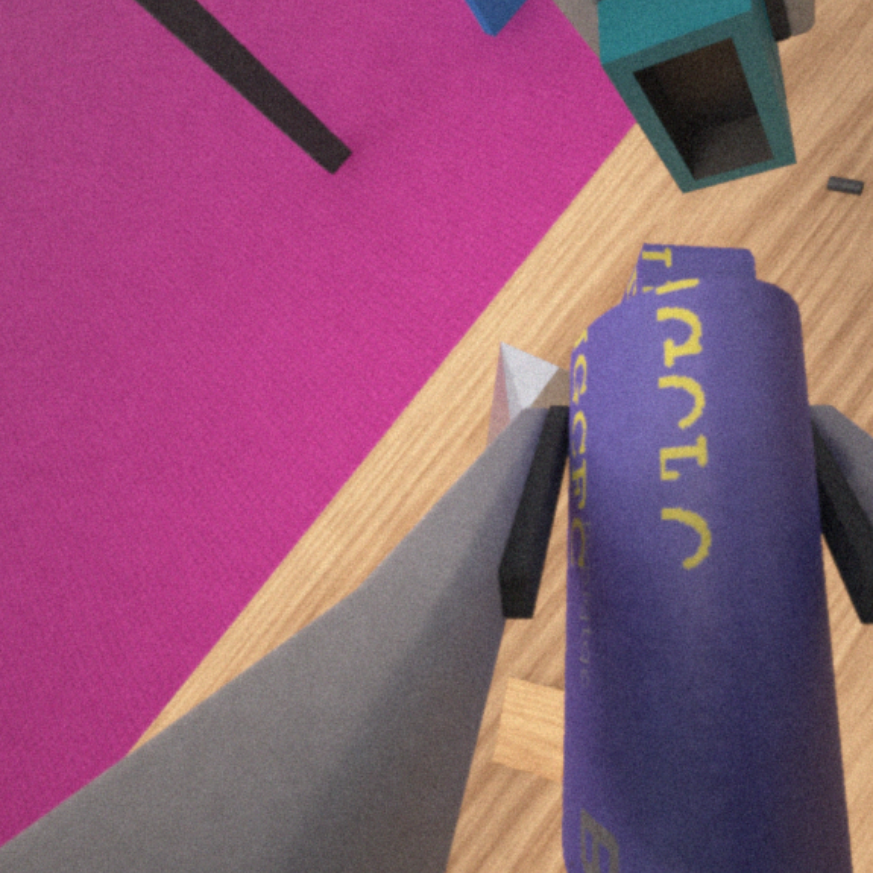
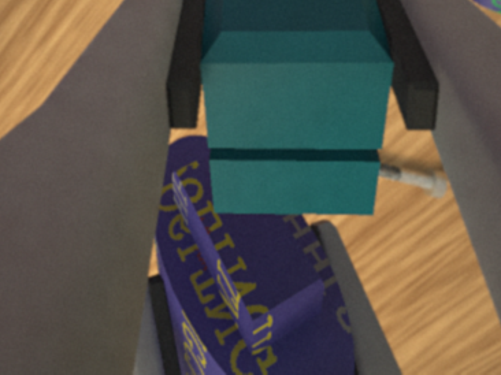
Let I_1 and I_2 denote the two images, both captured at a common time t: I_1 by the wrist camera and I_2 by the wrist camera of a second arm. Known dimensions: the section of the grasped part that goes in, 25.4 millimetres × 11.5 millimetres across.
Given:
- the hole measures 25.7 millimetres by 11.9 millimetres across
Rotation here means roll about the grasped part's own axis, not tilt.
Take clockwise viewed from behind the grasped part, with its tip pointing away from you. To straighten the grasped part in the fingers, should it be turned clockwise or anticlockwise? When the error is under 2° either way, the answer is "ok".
Anticlockwise
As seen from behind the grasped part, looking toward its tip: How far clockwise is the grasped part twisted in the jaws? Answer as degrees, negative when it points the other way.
10
